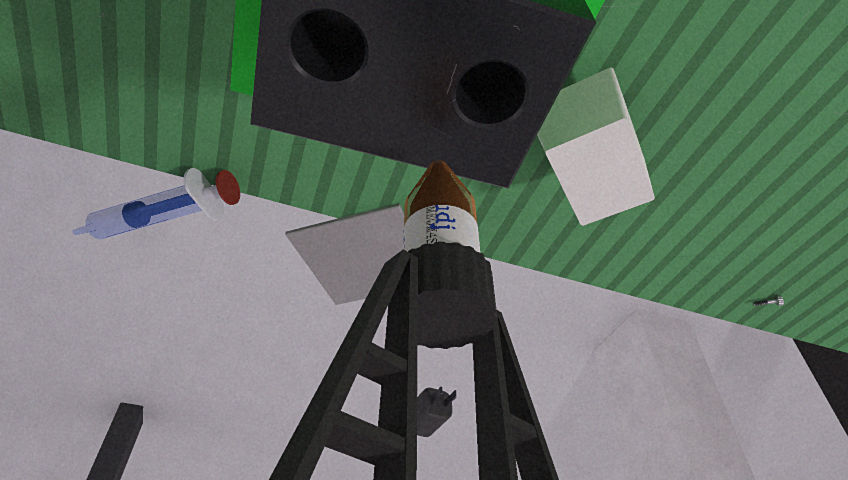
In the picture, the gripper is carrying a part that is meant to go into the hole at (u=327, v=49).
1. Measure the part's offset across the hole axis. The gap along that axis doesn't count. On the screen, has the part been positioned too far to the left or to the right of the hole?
It has been positioned too far to the right.

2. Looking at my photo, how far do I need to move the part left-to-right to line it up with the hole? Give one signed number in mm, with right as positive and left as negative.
-26.1 mm

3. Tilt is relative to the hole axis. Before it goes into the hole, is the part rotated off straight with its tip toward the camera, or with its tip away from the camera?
It's rotated with its tip toward the camera.

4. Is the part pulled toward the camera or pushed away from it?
pushed

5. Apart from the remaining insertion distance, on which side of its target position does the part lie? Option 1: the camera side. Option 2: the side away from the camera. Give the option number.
2
